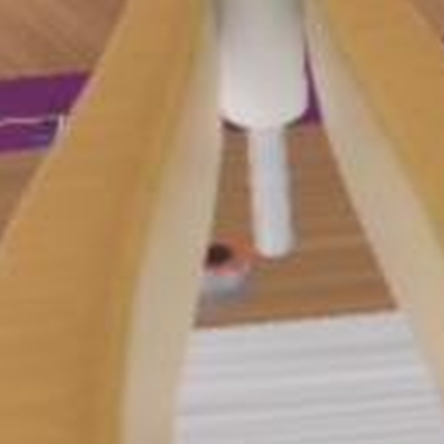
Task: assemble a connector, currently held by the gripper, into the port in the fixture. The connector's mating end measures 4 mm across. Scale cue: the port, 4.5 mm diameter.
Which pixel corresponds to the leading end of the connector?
(273, 248)
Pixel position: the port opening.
(214, 255)
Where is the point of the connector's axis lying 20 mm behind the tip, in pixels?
(263, 88)
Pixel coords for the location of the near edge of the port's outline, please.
(215, 266)
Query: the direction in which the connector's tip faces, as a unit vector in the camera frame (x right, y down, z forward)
[0.06, 0.92, 0.40]
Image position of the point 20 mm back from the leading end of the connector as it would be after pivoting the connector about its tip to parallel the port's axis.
(258, 85)
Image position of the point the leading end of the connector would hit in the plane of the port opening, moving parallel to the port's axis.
(280, 317)
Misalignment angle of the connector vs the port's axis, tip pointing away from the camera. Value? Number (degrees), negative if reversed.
1.8
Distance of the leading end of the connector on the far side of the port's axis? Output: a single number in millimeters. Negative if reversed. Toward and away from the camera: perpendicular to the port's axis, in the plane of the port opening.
-13.5
